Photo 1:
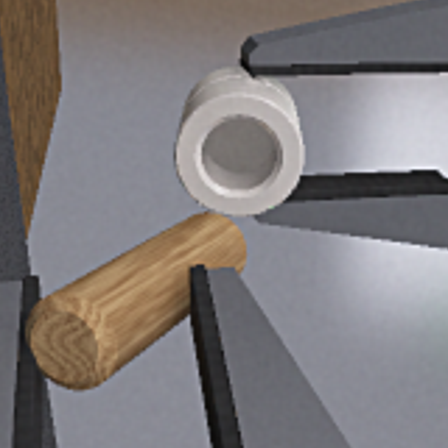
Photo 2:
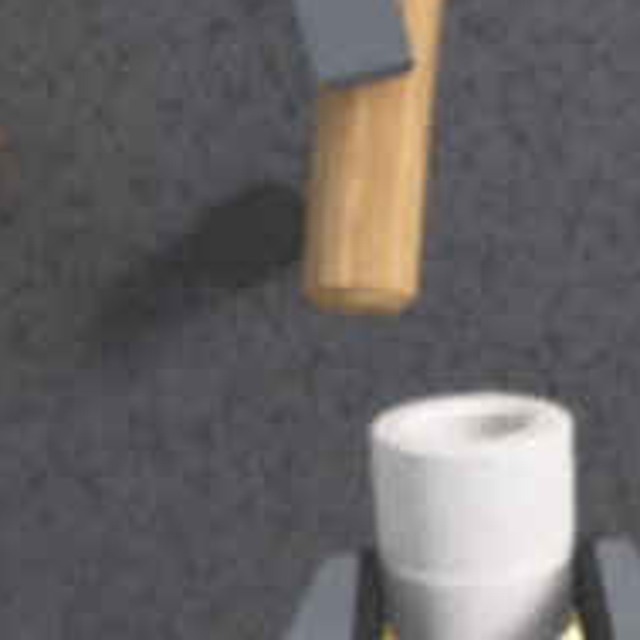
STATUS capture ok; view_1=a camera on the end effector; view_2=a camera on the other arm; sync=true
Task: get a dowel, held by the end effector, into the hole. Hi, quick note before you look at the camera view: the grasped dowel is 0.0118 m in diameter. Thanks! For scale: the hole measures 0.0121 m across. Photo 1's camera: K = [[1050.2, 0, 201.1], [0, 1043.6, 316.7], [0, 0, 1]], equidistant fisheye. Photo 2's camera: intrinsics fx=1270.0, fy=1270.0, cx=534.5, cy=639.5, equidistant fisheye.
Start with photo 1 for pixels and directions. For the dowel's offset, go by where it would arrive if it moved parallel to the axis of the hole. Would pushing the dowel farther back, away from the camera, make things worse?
Yes
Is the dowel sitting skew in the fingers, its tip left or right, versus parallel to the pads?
right
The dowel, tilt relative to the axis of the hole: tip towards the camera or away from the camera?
away
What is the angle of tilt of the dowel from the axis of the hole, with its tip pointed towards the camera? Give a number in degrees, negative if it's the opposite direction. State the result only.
-6.1
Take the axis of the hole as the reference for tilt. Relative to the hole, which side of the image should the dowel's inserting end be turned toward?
Left
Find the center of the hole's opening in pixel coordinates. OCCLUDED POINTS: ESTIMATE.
[239, 156]
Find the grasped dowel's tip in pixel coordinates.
[213, 247]
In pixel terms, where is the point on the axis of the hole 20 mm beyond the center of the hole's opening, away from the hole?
[238, 196]
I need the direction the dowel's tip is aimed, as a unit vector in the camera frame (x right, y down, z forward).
[0.36, -0.29, 0.89]
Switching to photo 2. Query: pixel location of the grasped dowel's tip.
[357, 309]
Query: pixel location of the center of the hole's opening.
[470, 420]
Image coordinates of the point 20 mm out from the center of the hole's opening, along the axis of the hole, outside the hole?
[460, 227]
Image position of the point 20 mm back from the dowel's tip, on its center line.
[372, 124]
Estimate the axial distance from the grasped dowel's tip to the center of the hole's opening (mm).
12 mm
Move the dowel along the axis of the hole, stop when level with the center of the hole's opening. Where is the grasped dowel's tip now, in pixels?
[365, 416]
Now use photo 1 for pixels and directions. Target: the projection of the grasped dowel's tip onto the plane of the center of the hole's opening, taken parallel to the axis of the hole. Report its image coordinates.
[215, 222]
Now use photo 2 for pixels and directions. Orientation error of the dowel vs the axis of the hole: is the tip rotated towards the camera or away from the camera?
towards
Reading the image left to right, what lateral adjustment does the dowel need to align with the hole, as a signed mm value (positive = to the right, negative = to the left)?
+11 mm
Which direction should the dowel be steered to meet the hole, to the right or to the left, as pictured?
It should be steered to the right.
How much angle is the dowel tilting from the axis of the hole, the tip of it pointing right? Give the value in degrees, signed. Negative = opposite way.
-7.5
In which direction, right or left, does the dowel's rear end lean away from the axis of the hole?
right
